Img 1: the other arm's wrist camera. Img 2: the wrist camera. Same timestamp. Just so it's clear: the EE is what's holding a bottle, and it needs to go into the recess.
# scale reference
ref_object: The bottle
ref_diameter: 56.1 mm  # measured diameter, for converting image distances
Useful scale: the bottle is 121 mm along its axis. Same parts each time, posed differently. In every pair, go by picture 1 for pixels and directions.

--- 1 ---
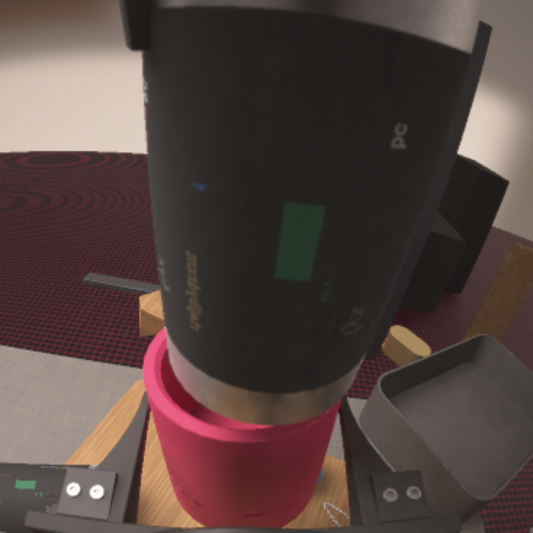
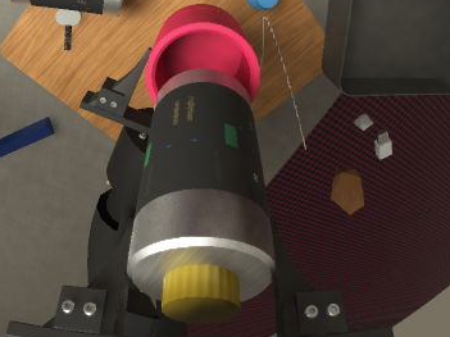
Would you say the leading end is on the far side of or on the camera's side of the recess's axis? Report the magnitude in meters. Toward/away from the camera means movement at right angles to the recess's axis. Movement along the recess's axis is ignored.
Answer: 0.0114 m to the camera's side
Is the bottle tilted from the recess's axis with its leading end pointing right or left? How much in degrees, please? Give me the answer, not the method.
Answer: 3° left

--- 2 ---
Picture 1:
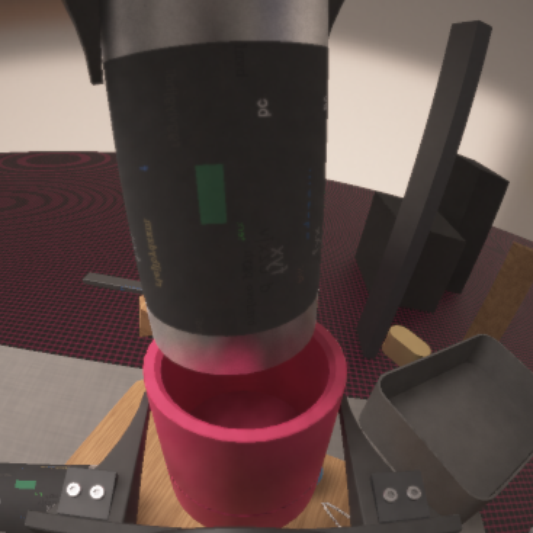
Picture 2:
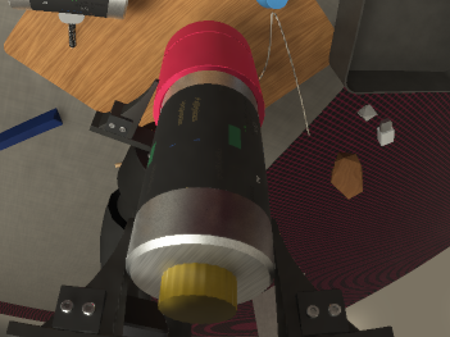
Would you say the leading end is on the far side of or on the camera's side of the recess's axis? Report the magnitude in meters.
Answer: 0.0087 m to the far side
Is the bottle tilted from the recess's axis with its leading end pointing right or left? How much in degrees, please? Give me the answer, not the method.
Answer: 3° right

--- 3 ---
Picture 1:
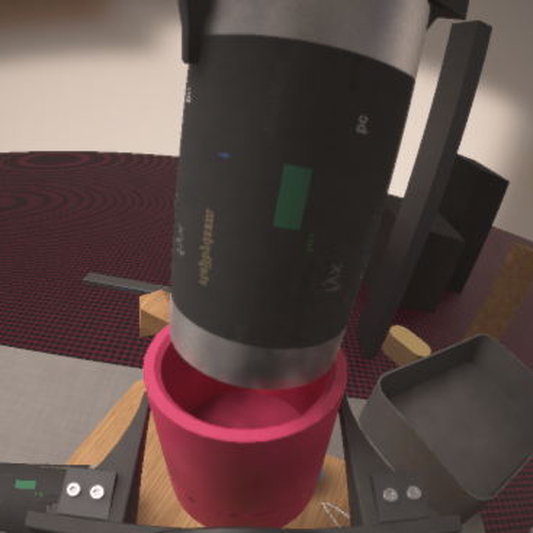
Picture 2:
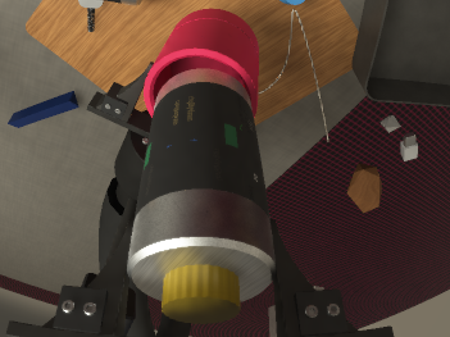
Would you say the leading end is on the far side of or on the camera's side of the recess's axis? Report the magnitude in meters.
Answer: 0.0020 m to the far side
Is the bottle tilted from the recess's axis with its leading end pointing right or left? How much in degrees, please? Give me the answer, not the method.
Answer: 7° left

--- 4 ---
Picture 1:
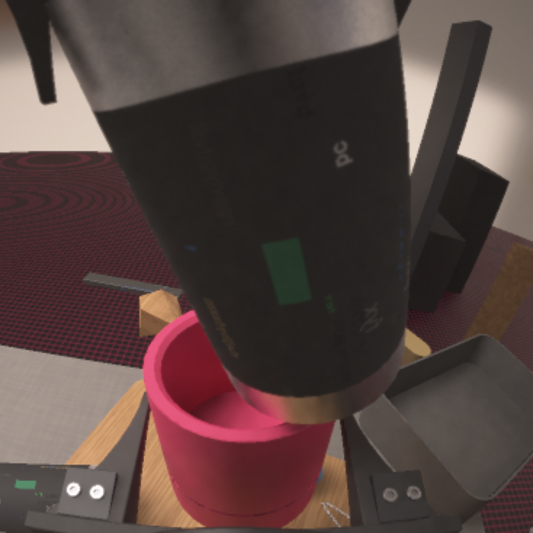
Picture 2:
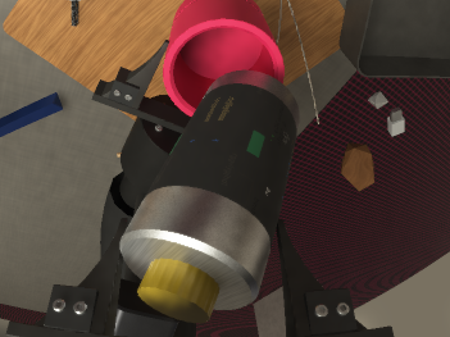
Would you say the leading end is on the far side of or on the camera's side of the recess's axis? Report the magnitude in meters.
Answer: 0.0048 m to the camera's side
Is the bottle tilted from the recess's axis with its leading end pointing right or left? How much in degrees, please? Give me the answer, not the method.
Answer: 14° right

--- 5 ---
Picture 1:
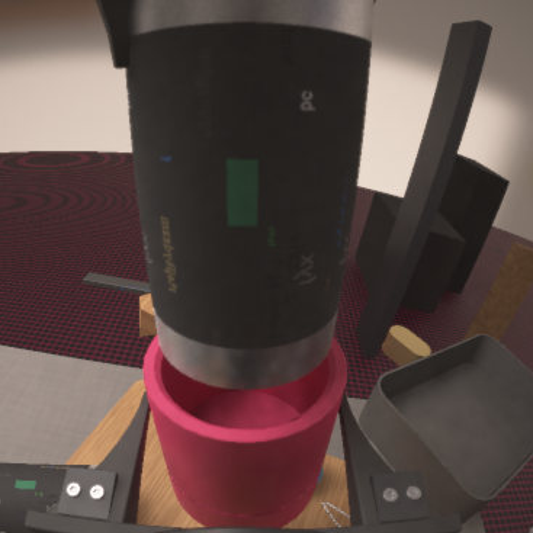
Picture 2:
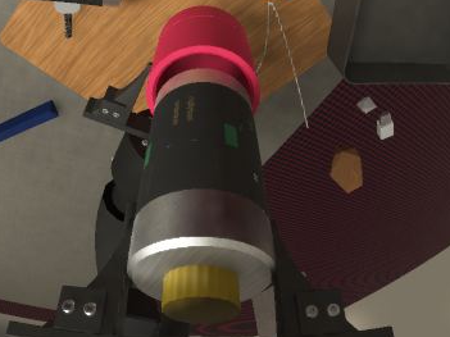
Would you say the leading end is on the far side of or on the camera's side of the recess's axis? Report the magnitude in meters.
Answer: 0.0000 m
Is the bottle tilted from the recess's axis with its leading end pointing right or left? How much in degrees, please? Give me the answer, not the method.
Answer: 0°
